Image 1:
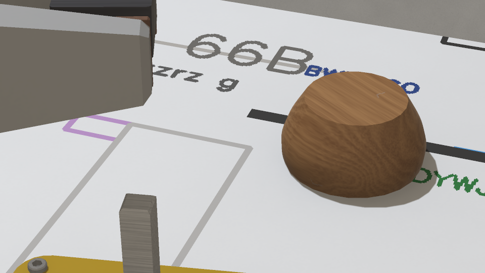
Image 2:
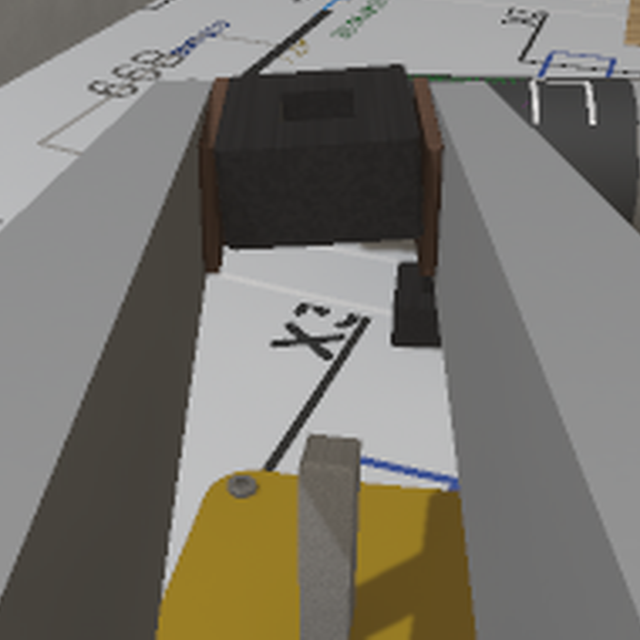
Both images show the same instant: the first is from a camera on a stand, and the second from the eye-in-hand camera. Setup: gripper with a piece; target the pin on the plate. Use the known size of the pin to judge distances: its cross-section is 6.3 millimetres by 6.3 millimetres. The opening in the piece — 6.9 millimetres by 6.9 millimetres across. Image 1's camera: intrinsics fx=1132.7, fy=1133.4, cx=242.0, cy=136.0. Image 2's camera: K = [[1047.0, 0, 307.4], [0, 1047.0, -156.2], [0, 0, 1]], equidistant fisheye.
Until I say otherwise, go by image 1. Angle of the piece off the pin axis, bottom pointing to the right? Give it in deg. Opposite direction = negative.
-1
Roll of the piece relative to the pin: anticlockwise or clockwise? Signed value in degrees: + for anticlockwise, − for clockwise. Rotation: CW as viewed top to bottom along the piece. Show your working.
Across its bottom, its midline runs from [58, 40] to [154, 39]
Matched to the pin, that would run from [60, 37] to [153, 43]
So it's rolled about 10° anticlockwise
Answer: 10
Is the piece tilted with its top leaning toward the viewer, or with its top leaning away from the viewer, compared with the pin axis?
away
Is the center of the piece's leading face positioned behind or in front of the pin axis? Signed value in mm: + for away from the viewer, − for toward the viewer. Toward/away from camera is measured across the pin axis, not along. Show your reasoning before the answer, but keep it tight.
Image 1: bottom at [106, 40], pin at [137, 201]
Image 2: bottom at [324, 200], pin at [330, 449]
Let g be the gap along the axis, d the offset away from image 1's camera, and s the offset to the right in image 1
s ≈ -3.7 mm
In image 1 it looks 30.0 mm out along the axis: 0.8 g + 0.6 d + 0.01 s = 30.0
In image 2 it looks -0.9 mm across the axis (right is positive): -0.99 d - 0.11 s = -0.9
Solving: g = 36.6 mm, d = 1.3 mm
Answer: 1.3
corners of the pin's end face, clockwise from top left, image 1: [128, 193], [152, 195], [147, 210], [122, 208]
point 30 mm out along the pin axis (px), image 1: [129, 72]
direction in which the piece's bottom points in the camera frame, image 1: [-0.01, 0.88, 0.48]
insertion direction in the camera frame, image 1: [0.00, 0.83, 0.55]
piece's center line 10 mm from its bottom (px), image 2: [316, 106]
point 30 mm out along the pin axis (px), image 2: [333, 236]
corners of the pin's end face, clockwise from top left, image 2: [313, 433], [355, 438], [348, 466], [305, 461]
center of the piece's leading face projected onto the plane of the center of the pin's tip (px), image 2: [322, 471]
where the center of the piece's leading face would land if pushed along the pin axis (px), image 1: [118, 199]
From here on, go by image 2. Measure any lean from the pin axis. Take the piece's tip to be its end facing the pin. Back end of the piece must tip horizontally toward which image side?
Right
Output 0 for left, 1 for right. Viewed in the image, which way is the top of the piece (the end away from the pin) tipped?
0
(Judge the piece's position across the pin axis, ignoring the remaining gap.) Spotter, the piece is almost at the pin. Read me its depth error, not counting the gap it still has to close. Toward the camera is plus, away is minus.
+3.9 mm
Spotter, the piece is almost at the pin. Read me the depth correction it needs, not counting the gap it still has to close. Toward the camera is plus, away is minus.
-3.9 mm
